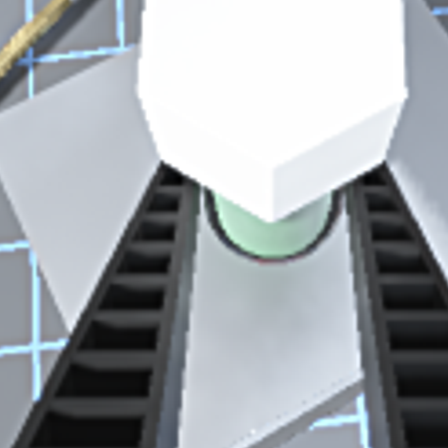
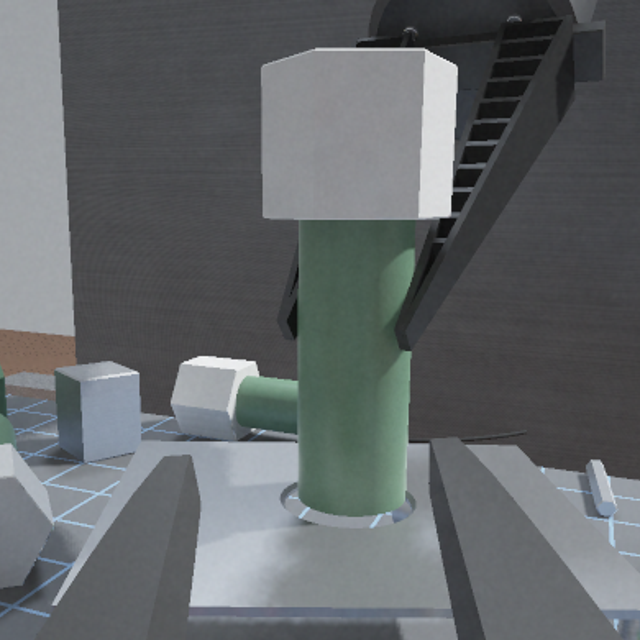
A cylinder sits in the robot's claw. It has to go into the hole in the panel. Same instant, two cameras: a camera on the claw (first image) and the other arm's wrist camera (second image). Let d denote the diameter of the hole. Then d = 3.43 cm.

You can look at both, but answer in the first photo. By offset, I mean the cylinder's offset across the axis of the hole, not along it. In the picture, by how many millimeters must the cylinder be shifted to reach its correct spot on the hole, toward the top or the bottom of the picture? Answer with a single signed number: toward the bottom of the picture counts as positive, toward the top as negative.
-2 mm
